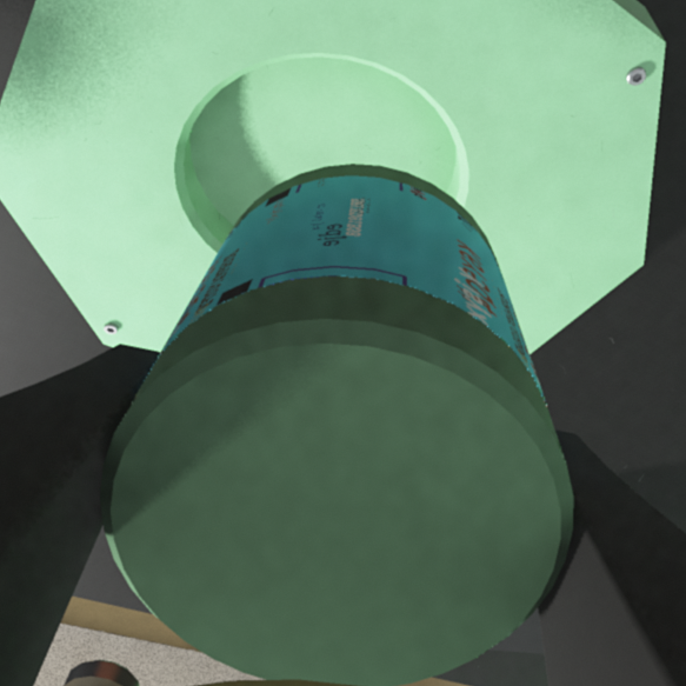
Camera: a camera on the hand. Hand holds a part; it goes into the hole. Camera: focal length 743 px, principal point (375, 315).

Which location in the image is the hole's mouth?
(323, 189)
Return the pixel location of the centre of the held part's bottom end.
(358, 302)
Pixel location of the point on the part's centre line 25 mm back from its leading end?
(352, 361)
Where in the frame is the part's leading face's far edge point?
(351, 413)
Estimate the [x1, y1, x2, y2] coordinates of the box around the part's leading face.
[225, 171, 491, 413]
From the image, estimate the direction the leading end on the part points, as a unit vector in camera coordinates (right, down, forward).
[0.02, -0.44, 0.90]
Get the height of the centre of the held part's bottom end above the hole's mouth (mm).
40.7
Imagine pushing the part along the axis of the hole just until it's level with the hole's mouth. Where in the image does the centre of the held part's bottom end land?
(357, 184)
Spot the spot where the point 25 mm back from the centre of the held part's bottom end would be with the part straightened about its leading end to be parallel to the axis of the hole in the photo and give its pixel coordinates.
(358, 398)
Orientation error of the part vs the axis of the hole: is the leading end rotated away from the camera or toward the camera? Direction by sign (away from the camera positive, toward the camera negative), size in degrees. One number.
21
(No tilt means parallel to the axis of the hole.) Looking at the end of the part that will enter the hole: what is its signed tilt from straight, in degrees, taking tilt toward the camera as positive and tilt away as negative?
-21°
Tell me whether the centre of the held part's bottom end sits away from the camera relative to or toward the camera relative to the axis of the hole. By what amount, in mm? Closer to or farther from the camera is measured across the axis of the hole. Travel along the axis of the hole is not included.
2.1 mm toward
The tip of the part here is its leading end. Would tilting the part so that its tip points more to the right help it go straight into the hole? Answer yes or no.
no
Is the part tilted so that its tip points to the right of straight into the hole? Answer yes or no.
yes
